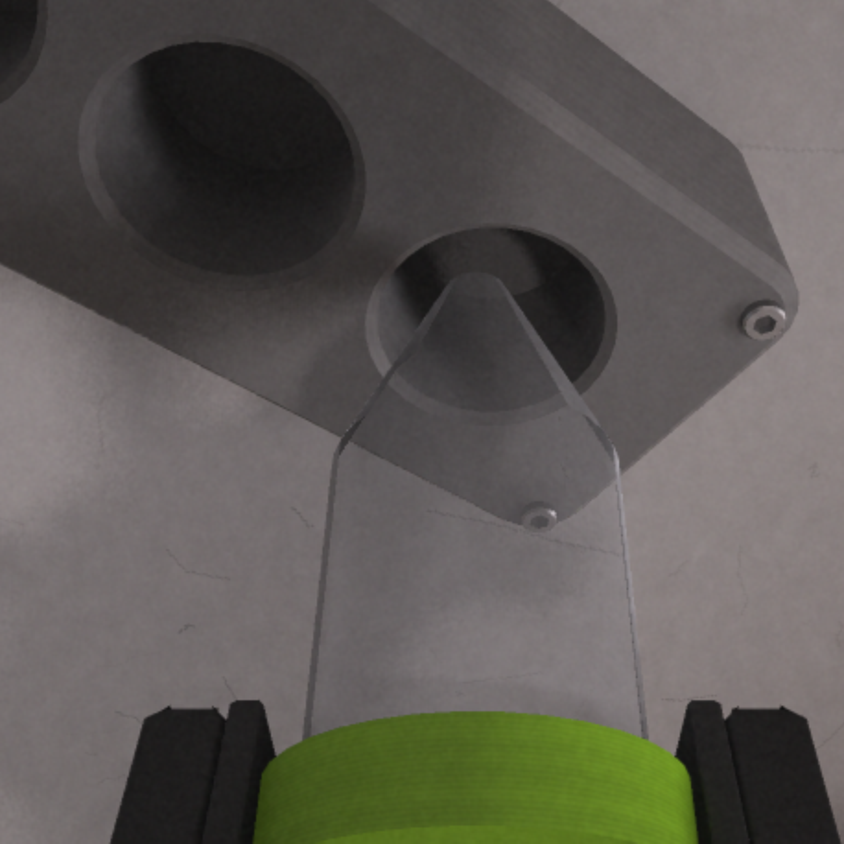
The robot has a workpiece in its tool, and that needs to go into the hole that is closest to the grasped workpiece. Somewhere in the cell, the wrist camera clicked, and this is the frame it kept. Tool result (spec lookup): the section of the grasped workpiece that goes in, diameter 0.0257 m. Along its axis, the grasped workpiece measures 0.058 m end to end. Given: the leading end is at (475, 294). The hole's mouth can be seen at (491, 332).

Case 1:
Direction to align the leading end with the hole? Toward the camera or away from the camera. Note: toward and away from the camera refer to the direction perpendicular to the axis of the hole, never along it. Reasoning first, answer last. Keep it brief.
Leading end at (475, 294), hole at (491, 332)
Gap along the axis ≈ 6.3 mm
Pushed straight in, it lands at (475, 260)
Its miss has a component of 72.0 px toward the camera
Scale that way ≈ 7.37 px/mm
Offset = 72.0 / 7.37 = 9.8 mm
So: Away

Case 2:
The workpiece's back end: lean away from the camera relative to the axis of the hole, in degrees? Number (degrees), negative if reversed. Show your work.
If it were straight, the workpiece would be seen about 35° from end-on
It's seen about 45° from end-on
Its back end leans 45 - 35 = 10° away from the camera, so its leading end points toward the camera
So: 10

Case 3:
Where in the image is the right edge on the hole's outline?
(606, 331)

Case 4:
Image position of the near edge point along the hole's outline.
(490, 233)

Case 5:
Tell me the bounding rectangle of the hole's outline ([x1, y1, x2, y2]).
[376, 233, 606, 418]

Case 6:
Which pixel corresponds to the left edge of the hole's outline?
(376, 333)

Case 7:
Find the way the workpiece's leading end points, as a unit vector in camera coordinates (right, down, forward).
[0.00, -0.78, 0.63]
